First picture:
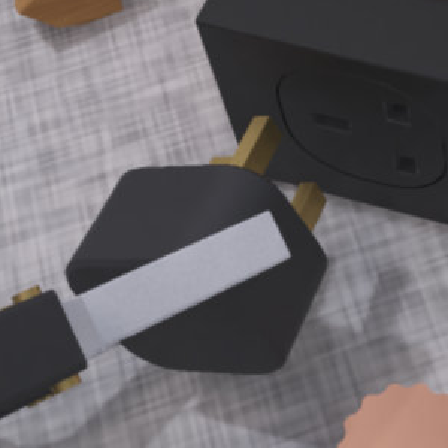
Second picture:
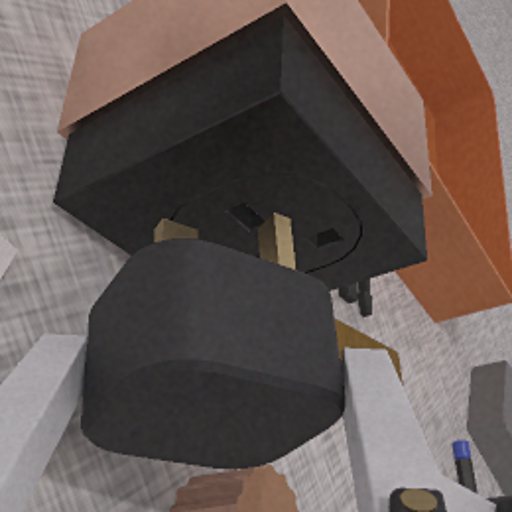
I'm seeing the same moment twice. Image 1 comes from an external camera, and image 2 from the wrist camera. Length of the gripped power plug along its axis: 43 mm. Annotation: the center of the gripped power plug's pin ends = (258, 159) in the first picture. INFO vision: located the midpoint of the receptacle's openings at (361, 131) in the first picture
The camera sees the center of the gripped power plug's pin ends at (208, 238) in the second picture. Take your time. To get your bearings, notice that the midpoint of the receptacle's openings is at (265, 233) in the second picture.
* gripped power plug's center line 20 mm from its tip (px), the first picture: (220, 230)
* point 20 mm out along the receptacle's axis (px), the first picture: (330, 205)
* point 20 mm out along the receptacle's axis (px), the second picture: (261, 305)
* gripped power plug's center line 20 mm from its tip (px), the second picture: (210, 317)
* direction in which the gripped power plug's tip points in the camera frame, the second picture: [-0.08, -0.84, 0.53]
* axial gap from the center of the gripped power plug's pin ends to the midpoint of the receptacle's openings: 13.4 mm
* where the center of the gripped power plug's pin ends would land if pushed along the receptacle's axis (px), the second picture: (212, 189)
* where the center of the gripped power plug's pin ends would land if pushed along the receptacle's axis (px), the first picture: (281, 111)
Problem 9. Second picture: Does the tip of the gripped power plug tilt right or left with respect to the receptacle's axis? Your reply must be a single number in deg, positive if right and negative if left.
-6.0
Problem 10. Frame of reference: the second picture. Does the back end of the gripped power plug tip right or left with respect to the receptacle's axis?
right
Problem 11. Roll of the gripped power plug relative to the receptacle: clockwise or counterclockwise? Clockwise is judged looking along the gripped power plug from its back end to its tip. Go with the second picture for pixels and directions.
counterclockwise
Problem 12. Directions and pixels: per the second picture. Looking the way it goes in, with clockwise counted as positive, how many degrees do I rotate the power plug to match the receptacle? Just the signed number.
+22.5
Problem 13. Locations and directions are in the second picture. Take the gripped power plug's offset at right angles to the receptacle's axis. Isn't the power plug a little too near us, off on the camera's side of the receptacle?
Yes
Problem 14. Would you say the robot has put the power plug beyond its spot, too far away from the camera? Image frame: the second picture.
No
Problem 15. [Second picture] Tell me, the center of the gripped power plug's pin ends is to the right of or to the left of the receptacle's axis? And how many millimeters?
left, 12.8 mm
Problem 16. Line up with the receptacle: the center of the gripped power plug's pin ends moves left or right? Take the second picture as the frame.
right
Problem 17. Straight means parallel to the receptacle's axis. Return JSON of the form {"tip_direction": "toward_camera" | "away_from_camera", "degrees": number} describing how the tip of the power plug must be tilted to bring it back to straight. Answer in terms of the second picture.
{"tip_direction": "toward_camera", "degrees": 3.6}
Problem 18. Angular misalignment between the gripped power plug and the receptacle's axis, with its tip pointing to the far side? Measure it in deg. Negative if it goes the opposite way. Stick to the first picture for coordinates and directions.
+6.8
